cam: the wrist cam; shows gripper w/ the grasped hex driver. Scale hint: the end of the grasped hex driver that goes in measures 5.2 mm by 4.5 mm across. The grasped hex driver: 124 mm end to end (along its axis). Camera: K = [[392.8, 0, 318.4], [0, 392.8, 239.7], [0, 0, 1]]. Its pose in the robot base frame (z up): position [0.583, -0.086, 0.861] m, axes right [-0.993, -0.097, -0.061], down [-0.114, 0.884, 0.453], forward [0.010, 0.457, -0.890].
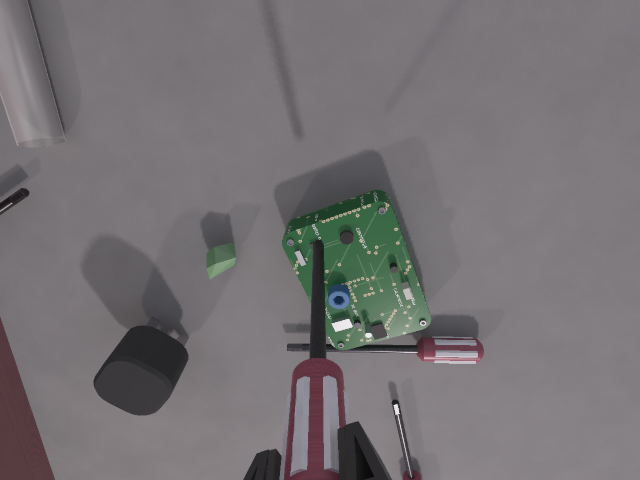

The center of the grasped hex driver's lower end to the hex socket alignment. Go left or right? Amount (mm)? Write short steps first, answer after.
Tip at [318, 243], hex socket at [338, 300]
Gap along the axis ≈ 10.6 mm
Pushed straight in, it lands at [319, 234]
Its miss has a component of 23.6 px left
Scale that way ≈ 1.88 px/mm
Offset = 23.6 / 1.88 = 12.6 mm
Final answer: Right, 12.6 mm
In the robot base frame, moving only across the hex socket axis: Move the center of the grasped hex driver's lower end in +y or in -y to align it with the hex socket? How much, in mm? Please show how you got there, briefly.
Move right ≈ 12.6 mm, along [-1.00, -0.05, 0.00]
Move away from the camera ≈ 40.0 mm, along [-0.05, 1.00, 0.00]
y: 12.6 × -0.05 + 40.0 × 1.0 = 39.4 mm
Final answer: +y, 39.4 mm
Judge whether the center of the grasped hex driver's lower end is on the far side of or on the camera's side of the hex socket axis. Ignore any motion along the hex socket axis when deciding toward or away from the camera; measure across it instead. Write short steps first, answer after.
Tip at [318, 243], hex socket at [338, 300]
Gap along the axis ≈ 10.6 mm
Pushed straight in, it lands at [319, 234]
Its miss has a component of 64.4 px towards the camera
Scale that way ≈ 1.61 px/mm
Offset = 64.4 / 1.61 = 40.0 mm
Final answer: Camera's side
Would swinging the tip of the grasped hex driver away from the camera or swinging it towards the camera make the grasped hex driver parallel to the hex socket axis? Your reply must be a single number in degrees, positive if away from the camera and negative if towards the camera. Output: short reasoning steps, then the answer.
If it were straight, the grasped hex driver would be seen about 28° from end-on
It's seen about 26° from end-on
Its back end leans 28 - 26 = 2° towards the camera, so its tip points away from the camera
Final answer: -2
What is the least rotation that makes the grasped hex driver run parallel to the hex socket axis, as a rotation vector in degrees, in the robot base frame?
[-2, 3, 0]
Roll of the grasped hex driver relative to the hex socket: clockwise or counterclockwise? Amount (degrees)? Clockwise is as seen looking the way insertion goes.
Hard to tell from this view: somewhere between 21° clockwise and 10° counterclockwise. A closer look or another angle would help.
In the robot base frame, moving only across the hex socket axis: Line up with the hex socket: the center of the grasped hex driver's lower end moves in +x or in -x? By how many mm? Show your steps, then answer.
Move right ≈ 12.6 mm, along [-1.00, -0.05, 0.00]
Move away from the camera ≈ 40.0 mm, along [-0.05, 1.00, 0.00]
x: 12.6 × -1.0 + 40.0 × -0.05 = -14.6 mm
Final answer: -x, 14.6 mm
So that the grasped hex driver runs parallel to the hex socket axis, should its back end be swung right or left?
Left
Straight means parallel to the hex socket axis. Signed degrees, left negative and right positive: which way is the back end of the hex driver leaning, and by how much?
+3°
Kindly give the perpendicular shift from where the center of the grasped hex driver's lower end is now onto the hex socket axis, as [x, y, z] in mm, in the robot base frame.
[-14.5, 39.3, 0.0]
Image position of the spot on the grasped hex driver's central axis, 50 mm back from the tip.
[318, 303]
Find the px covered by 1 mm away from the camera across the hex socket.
1.5
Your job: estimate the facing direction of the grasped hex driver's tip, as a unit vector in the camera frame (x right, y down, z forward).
[0.00, -0.43, 0.90]
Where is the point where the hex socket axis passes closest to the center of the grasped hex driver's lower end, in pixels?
[338, 312]
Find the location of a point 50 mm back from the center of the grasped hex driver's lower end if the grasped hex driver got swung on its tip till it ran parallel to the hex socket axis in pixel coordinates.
[310, 305]
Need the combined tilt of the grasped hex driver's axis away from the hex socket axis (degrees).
4°
